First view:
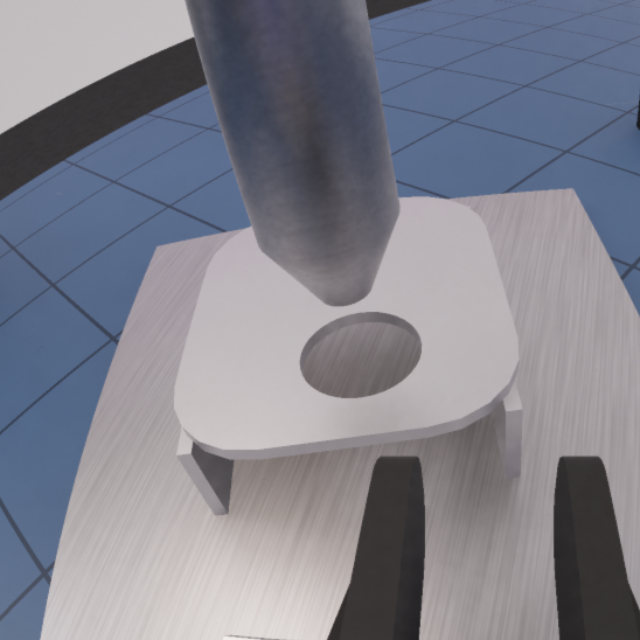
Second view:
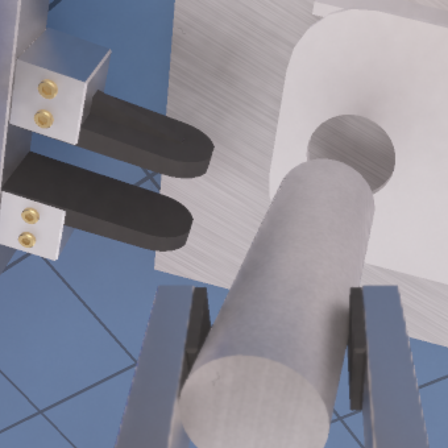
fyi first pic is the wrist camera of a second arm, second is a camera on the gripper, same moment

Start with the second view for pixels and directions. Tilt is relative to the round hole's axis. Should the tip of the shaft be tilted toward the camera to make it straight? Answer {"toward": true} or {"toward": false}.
{"toward": true}

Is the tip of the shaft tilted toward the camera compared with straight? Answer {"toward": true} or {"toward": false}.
{"toward": false}

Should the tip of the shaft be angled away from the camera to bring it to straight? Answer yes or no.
no

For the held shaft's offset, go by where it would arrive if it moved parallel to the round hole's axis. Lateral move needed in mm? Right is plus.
2 mm

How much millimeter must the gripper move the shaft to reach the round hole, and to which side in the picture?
2 mm to the right

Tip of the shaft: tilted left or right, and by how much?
Left by 2°
